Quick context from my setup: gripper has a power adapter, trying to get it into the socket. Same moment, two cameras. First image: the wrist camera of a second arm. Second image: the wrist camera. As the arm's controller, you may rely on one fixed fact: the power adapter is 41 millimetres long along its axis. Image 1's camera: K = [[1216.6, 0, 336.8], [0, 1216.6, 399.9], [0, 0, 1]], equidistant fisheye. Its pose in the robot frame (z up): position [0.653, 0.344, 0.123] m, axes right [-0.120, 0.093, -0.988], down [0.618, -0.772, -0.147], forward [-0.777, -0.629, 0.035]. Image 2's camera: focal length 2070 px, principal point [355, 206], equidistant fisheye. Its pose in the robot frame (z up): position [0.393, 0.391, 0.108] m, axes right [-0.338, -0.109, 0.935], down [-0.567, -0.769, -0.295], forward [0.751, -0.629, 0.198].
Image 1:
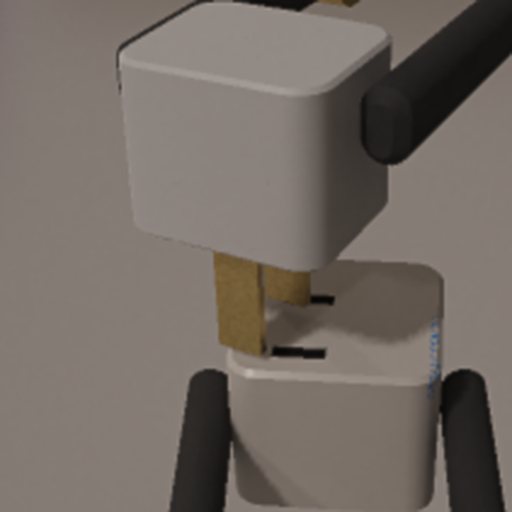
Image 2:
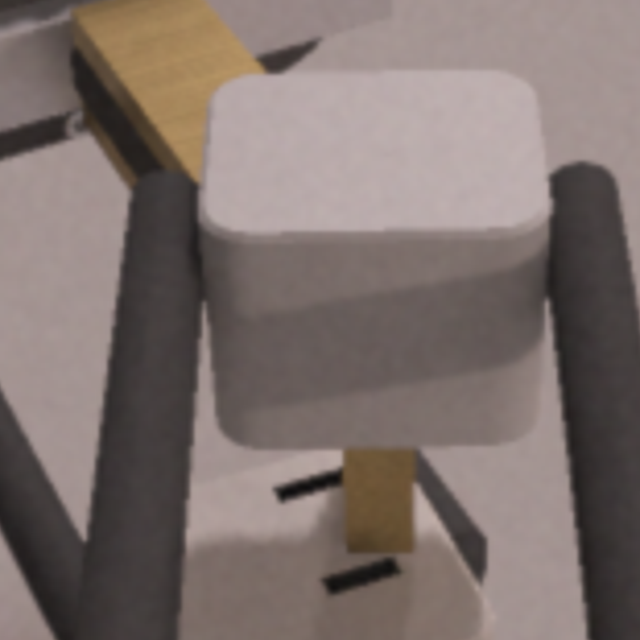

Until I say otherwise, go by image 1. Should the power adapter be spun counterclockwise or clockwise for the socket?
Counterclockwise
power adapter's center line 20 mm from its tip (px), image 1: [261, 194]
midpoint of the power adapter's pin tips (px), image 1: [266, 324]
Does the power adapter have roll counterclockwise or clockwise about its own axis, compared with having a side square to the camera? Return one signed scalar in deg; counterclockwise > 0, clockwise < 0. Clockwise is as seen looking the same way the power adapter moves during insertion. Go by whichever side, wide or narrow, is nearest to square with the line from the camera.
-30
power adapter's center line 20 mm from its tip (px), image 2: [376, 339]
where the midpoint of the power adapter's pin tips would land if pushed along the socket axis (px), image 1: [266, 329]
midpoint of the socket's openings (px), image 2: [335, 529]
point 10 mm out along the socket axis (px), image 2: [332, 452]
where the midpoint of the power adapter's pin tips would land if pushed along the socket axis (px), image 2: [379, 505]
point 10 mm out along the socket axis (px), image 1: [302, 262]
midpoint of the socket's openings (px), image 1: [303, 325]
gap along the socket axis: 0.7 mm
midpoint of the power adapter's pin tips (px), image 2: [379, 500]
